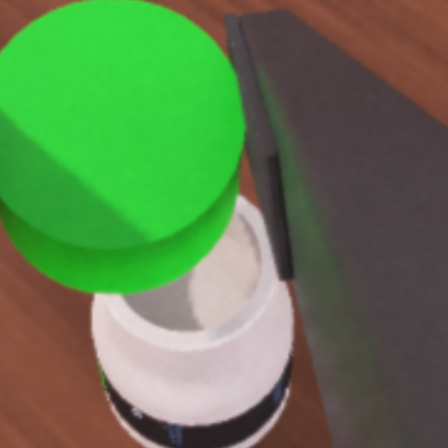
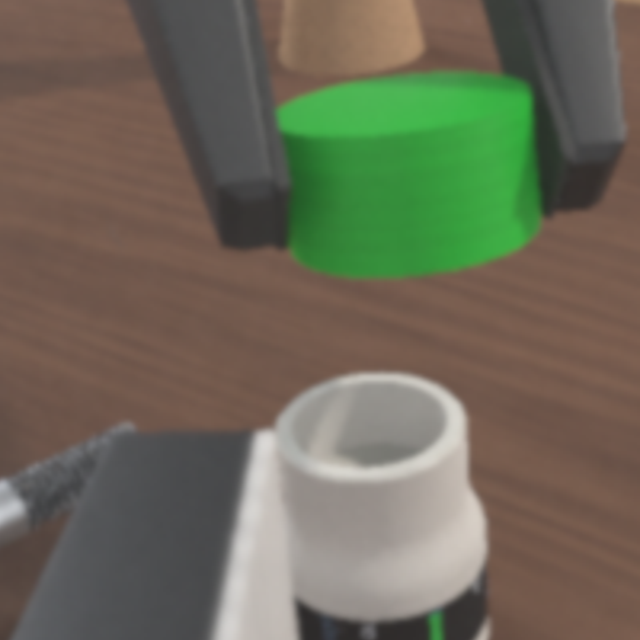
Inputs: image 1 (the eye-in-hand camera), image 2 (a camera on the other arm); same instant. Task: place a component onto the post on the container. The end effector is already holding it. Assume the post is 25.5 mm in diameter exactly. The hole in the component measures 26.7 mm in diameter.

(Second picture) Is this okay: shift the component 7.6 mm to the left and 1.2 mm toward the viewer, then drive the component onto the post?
No. Swing the component's back end 3° to the right and 7° toward the viewer, pivoting on its lower end. Then make that move, and guide it straight on.
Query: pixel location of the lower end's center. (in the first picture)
(115, 172)
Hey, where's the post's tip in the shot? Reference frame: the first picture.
(186, 259)
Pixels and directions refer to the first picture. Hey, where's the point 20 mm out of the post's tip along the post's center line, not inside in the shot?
(179, 189)
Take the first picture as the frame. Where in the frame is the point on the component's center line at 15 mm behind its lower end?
(110, 123)
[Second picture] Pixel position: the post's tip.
(369, 422)
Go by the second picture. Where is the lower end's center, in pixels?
(415, 234)
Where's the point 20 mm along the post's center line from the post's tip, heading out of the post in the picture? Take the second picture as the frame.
(357, 289)
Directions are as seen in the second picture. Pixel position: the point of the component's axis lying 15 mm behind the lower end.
(401, 117)
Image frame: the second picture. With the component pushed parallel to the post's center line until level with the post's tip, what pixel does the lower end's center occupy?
(426, 412)
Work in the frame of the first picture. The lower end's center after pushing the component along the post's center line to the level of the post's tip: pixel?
(131, 266)
